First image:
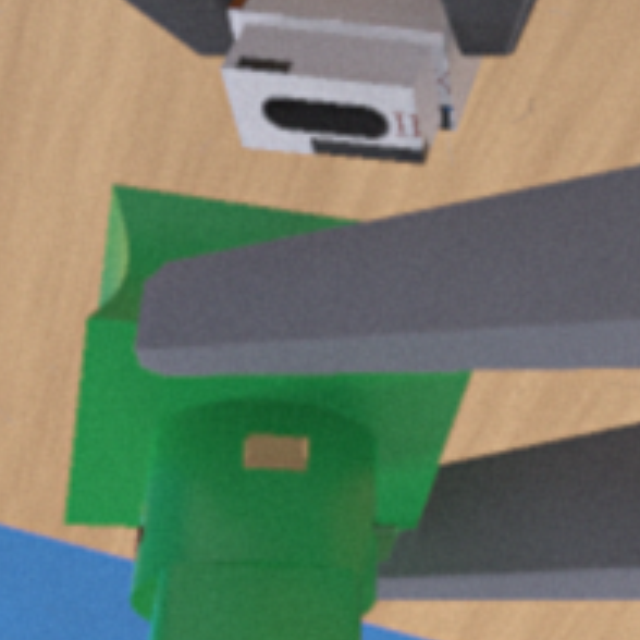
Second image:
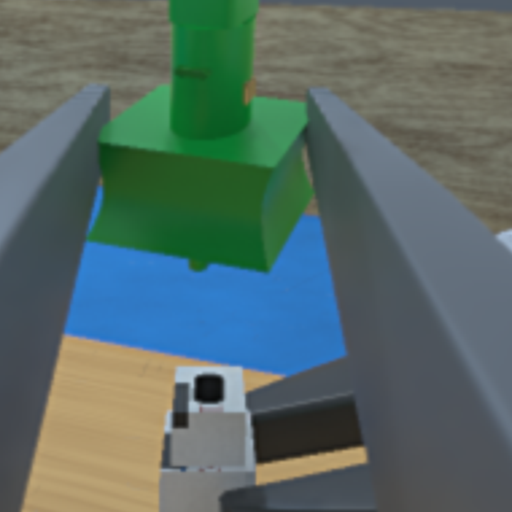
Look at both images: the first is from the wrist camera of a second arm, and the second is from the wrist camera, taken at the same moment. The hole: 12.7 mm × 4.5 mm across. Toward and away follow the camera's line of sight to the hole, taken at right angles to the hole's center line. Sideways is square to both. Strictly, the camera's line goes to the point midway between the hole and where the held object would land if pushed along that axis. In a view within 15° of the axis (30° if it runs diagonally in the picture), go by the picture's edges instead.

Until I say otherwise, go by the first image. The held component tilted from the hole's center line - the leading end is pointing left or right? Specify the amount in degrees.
13 degrees left

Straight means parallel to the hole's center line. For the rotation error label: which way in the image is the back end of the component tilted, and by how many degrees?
Right, 13°

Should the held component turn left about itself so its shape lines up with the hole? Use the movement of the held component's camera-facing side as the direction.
Yes

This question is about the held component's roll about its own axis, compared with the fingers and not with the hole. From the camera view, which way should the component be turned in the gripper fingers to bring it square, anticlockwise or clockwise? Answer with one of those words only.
anticlockwise
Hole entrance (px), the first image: (326, 118)
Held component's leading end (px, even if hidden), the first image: (282, 264)
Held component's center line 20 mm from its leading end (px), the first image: (270, 425)
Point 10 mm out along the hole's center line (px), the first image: (297, 181)
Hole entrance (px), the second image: (209, 388)
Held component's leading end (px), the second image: (206, 255)
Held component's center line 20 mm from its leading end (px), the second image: (210, 132)
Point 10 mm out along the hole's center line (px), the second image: (210, 323)
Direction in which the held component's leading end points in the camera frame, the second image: [-0.04, 0.97, 0.23]
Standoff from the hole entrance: 20.9 mm
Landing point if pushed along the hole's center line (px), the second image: (203, 392)
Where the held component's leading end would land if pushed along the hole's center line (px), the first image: (343, 125)

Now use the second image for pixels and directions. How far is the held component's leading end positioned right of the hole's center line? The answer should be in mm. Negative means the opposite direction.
-0.8

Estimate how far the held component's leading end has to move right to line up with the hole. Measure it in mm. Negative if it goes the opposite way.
+0.8

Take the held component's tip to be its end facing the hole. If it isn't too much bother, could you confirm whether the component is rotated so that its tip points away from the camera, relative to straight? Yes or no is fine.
Yes

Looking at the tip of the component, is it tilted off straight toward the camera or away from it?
Away
